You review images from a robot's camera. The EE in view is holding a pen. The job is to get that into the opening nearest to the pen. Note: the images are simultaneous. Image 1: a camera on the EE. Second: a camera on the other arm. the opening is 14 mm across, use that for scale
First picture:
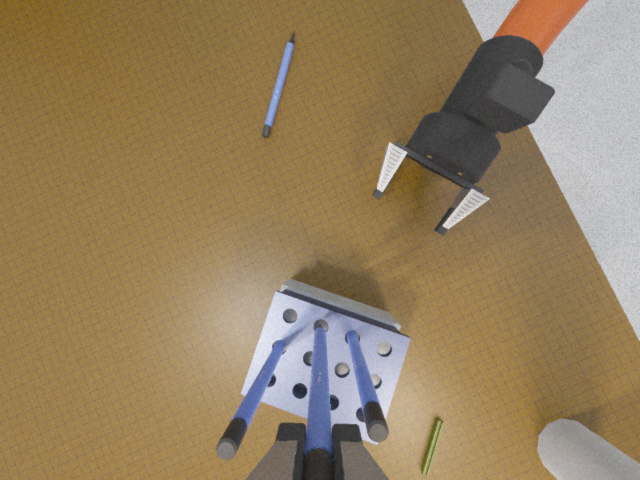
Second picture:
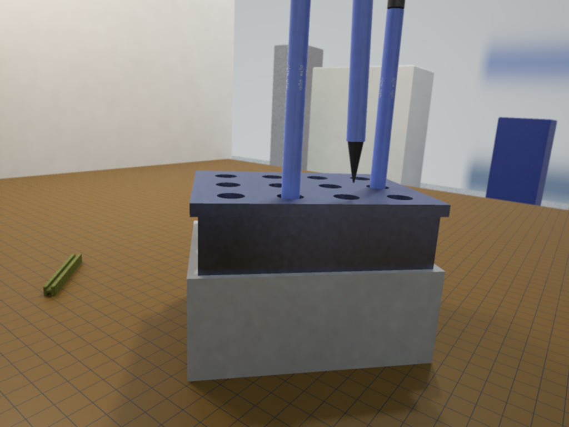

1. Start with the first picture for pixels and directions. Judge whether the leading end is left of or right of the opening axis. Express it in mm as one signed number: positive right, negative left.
-0.8
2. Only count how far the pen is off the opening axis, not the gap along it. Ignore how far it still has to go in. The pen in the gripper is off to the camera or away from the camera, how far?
To the camera, 4.4 mm.
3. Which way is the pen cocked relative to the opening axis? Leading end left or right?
left
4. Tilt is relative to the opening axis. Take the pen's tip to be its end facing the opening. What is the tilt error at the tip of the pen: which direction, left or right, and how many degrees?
Left, 2°
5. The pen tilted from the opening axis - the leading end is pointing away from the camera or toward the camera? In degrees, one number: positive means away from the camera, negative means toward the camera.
-1
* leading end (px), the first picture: [320, 324]
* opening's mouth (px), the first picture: [320, 326]
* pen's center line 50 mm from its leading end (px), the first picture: [320, 348]
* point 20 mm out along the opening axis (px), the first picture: [320, 334]
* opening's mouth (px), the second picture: [346, 196]
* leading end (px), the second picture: [353, 182]
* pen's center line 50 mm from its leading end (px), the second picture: [358, 80]
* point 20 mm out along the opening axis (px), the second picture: [349, 158]
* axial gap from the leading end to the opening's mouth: 8.3 mm
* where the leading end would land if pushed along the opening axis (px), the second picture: [352, 198]
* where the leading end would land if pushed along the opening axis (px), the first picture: [320, 322]
